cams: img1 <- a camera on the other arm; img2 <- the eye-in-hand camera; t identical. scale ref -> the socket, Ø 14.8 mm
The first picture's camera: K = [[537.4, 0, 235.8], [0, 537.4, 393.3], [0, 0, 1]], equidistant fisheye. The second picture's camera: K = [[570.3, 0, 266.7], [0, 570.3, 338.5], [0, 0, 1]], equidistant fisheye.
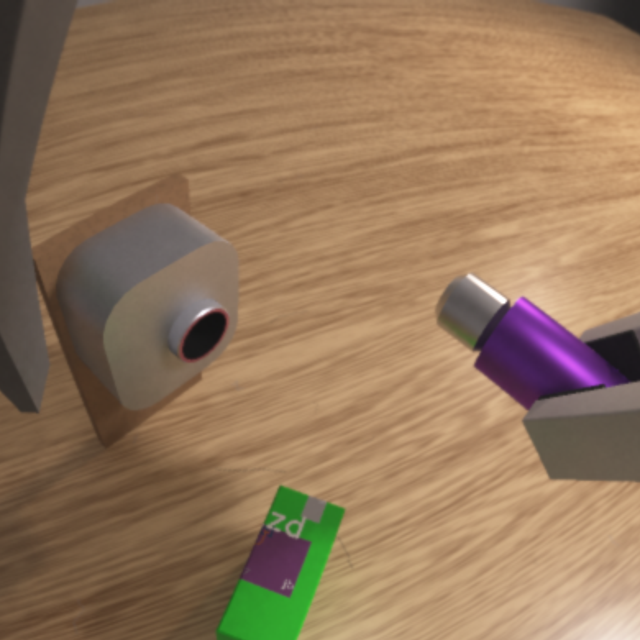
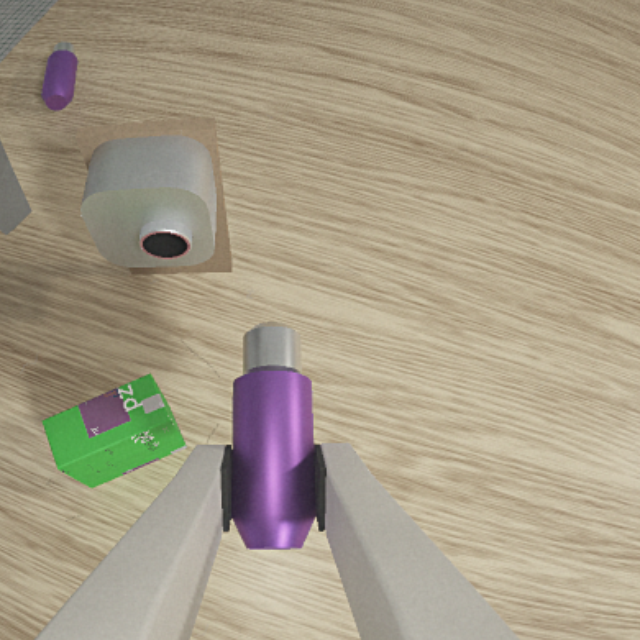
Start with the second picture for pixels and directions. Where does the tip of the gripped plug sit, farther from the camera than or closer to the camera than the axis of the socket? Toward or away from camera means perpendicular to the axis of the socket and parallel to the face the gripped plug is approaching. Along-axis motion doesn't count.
Closer
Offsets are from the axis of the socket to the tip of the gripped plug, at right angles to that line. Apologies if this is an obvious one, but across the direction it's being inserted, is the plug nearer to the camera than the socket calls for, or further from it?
nearer
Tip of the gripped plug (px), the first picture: (448, 294)
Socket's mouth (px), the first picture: (204, 336)
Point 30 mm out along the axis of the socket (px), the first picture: (290, 409)
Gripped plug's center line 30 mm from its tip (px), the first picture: (557, 378)
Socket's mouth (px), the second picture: (165, 245)
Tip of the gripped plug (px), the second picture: (271, 330)
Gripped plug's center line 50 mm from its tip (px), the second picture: (274, 537)
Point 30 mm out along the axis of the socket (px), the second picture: (158, 329)
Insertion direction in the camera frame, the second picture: [-0.02, -0.91, 0.41]
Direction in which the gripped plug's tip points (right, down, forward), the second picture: [-0.01, -0.92, 0.40]
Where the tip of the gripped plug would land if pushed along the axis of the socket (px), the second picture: (268, 193)
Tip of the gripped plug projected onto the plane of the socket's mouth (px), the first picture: (304, 201)
